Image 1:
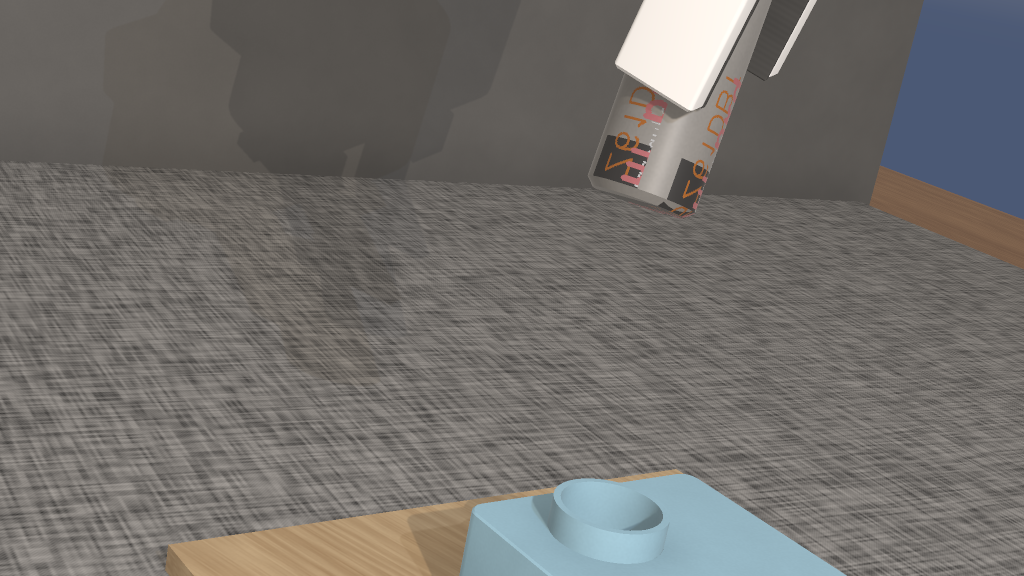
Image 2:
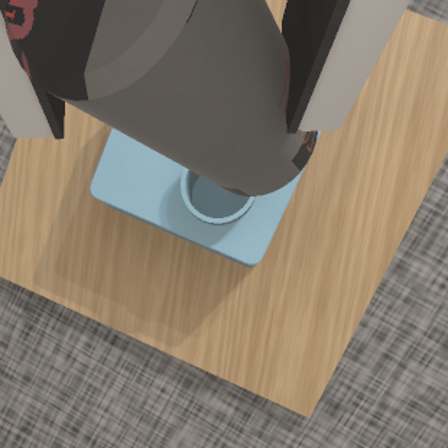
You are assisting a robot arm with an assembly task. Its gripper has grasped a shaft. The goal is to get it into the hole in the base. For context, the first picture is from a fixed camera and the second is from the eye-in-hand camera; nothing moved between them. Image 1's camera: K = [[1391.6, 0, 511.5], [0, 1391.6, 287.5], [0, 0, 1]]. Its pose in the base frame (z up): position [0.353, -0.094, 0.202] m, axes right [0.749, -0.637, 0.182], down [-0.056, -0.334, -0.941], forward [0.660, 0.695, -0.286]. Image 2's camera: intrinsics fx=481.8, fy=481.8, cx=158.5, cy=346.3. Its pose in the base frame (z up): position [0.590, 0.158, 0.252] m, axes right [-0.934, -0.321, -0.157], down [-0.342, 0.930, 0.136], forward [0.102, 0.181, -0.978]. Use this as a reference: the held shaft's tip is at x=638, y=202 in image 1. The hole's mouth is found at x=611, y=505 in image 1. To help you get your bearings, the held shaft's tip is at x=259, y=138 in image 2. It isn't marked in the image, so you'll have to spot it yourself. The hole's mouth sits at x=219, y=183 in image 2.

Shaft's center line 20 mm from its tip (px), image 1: x=666, y=123
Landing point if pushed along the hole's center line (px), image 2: x=249, y=197
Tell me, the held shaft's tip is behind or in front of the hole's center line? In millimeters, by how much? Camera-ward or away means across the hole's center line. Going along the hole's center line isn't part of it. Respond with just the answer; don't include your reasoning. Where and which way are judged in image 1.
In front, 9 mm
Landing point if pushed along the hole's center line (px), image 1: x=571, y=511
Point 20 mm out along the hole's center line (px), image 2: x=217, y=172
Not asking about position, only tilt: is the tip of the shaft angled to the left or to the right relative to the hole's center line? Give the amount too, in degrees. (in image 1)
Left, 7°
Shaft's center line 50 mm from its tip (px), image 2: x=165, y=40
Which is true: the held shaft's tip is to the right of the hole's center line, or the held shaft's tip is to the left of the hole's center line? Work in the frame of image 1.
Left
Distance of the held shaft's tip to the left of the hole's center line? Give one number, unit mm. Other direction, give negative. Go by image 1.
+10
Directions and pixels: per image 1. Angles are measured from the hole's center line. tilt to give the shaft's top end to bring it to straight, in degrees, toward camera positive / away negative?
+16°
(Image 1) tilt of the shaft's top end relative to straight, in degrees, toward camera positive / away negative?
-16°
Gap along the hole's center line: 83 mm
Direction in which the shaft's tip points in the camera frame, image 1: [-0.34, 0.94, 0.02]
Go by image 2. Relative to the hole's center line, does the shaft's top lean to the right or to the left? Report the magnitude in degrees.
Left, 18°
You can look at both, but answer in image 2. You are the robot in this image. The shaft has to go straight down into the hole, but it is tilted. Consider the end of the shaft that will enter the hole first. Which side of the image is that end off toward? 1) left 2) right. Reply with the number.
2
